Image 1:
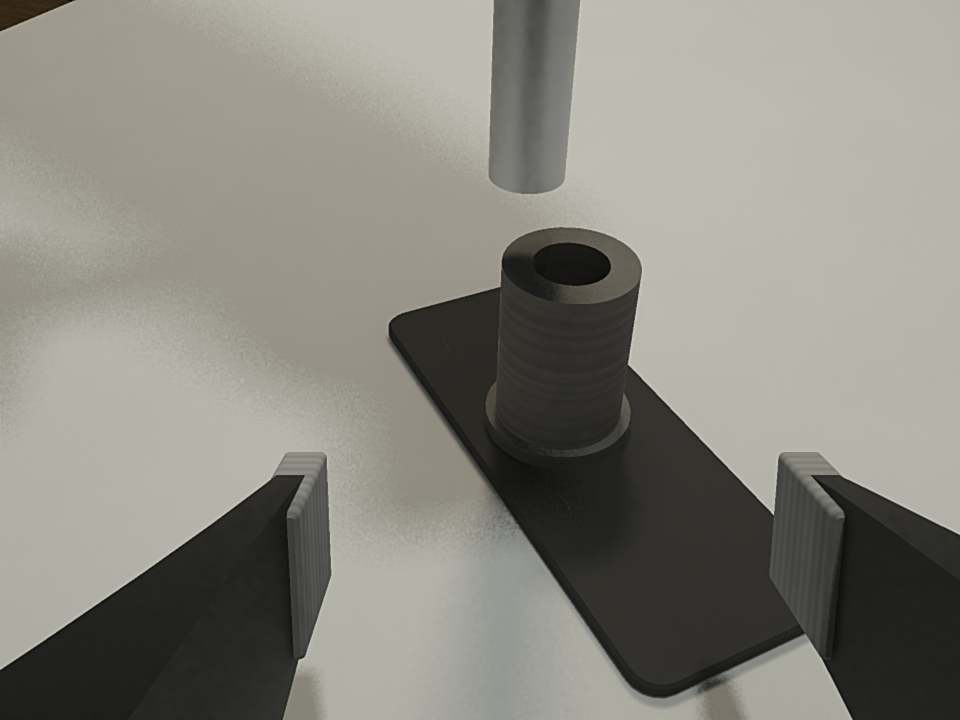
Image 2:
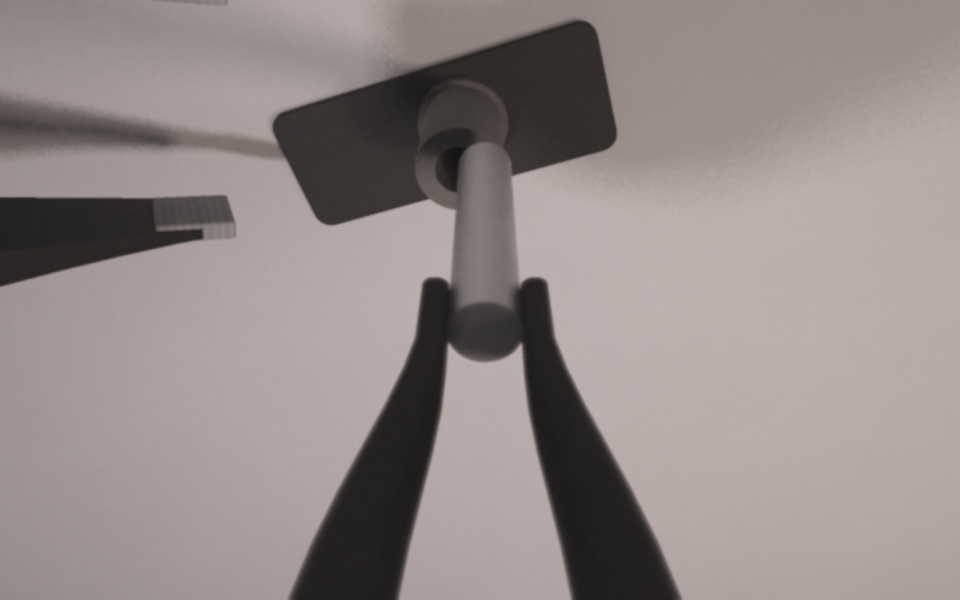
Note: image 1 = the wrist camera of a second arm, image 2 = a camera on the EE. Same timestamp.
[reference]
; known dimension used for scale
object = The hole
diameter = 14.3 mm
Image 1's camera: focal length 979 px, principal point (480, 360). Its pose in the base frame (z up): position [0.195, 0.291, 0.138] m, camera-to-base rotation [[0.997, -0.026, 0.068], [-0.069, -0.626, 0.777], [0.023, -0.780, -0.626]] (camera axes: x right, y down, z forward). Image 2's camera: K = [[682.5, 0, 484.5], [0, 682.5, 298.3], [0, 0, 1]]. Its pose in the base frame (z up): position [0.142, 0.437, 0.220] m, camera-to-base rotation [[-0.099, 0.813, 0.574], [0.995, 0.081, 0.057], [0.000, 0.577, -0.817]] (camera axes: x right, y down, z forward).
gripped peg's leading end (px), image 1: (526, 175)
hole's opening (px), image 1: (571, 263)
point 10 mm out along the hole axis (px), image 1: (576, 215)
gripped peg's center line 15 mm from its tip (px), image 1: (531, 94)
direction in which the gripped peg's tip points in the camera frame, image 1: [-0.02, 0.78, 0.63]
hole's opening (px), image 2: (459, 170)
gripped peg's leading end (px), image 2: (485, 167)
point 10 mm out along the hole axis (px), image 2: (458, 186)
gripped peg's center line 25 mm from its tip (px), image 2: (485, 212)
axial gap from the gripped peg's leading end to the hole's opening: 14.6 mm
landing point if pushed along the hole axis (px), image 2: (485, 144)
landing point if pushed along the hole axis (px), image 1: (522, 245)

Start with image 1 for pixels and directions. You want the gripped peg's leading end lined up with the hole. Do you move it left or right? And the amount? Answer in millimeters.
9.2 mm right

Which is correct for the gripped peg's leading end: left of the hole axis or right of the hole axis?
left

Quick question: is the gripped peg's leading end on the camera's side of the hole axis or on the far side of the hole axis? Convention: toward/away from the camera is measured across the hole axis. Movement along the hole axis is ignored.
far side
